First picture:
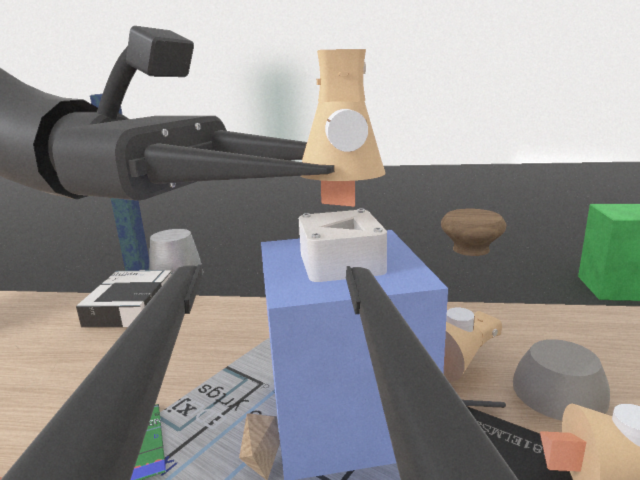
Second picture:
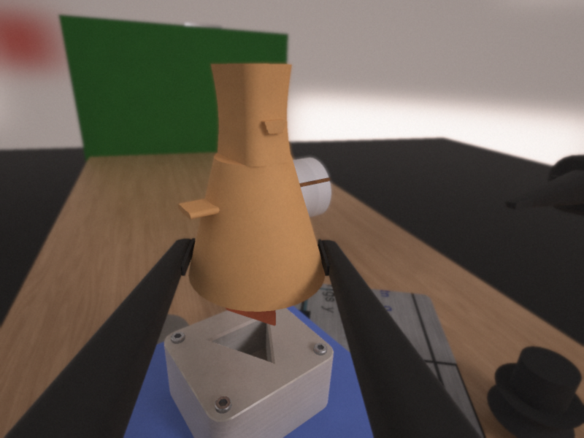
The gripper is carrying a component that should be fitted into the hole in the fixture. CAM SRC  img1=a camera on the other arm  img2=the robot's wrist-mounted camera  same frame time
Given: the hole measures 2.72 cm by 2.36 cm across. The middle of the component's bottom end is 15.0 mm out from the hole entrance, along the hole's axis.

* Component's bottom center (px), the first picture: (341, 202)
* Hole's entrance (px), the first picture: (346, 224)
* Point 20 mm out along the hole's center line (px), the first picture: (345, 193)
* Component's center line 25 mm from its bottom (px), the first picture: (341, 162)
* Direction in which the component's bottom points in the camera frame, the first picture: [0.02, 0.95, 0.31]
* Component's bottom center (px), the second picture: (258, 309)
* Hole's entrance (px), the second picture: (250, 336)
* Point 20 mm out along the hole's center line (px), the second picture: (250, 296)
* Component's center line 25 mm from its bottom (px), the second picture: (256, 252)
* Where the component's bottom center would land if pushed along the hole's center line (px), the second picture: (258, 339)
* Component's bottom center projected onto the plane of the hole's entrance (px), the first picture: (342, 225)

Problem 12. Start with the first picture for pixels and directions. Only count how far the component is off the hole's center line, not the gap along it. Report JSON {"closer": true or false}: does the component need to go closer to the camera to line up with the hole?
{"closer": false}

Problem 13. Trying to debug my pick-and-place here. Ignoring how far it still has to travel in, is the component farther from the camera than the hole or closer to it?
Closer

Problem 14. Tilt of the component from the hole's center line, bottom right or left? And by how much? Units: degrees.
1 degree left

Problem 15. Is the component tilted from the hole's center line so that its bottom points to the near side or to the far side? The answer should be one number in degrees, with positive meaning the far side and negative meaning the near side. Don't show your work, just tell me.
-2

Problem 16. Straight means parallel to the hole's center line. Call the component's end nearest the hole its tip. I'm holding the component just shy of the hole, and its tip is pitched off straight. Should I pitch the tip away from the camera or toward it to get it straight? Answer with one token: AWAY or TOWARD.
AWAY

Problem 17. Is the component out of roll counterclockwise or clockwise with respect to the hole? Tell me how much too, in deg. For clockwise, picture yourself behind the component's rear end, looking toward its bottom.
4 degrees clockwise

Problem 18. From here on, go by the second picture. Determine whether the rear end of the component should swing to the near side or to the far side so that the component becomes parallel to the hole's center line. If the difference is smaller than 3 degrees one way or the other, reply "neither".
neither

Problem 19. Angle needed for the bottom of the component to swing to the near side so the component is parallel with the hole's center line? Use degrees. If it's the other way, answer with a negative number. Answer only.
-1
